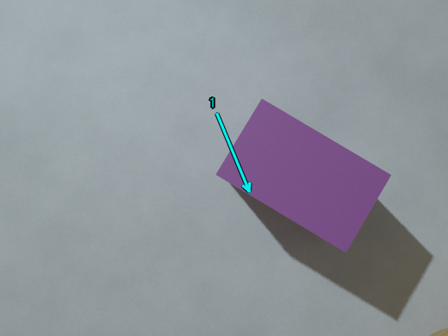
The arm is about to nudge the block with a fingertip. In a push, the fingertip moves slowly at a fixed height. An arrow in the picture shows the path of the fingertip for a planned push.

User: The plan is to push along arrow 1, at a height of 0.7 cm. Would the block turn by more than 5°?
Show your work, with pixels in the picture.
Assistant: The push goes from (217, 114) to (249, 191).
In the picture, it goes mostly down.
The center of mass is at (298, 178). Projected to the push's height, it's at (295, 181).
The push's line passes left of the center of mass.
Pushing down, left of the center of mass, turns it counterclockwise.
Answer: Yes
